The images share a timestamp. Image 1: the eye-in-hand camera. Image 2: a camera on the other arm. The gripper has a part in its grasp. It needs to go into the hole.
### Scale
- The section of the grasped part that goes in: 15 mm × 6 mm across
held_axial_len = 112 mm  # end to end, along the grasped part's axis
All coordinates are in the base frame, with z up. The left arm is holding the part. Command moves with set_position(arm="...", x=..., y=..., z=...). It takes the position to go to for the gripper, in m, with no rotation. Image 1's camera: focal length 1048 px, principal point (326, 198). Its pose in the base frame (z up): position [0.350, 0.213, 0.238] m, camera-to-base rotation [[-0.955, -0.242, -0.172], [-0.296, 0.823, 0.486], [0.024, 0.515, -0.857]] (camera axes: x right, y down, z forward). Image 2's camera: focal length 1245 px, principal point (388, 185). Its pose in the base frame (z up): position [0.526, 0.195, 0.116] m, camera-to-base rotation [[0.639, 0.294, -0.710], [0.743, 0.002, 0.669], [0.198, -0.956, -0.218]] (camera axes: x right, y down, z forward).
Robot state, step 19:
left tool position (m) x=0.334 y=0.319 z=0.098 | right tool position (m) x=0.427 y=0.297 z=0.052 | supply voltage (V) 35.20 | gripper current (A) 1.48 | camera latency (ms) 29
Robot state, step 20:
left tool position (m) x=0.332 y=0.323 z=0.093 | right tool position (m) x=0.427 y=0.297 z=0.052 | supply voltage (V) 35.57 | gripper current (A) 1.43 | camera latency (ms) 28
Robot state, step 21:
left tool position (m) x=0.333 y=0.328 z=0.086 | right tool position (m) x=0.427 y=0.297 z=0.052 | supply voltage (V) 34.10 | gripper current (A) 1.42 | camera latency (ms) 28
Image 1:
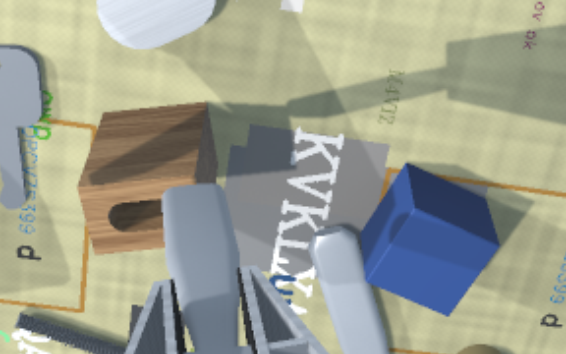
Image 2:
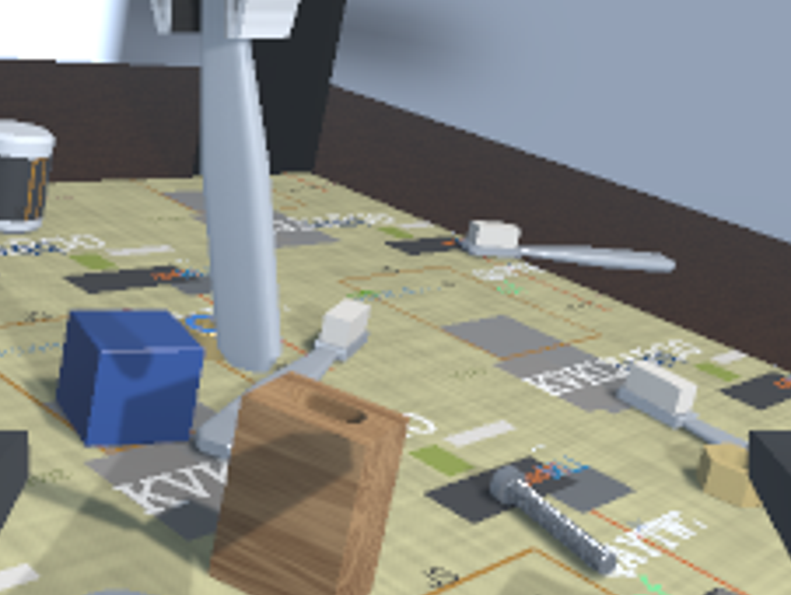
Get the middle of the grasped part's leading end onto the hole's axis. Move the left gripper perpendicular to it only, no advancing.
set_position(arm="left", x=0.343, y=0.342, z=0.086)

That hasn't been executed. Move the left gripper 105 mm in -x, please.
set_position(arm="left", x=0.228, y=0.328, z=0.086)

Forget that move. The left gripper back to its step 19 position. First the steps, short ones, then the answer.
Now at x=0.333 y=0.328 z=0.086
Move by x=0.001 y=-0.009 z=0.012
x: 0.333 + 0.001 = 0.334
y: 0.328 - 0.009 = 0.319
z: 0.086 + 0.012 = 0.098
Answer: set_position(arm="left", x=0.334, y=0.319, z=0.098)
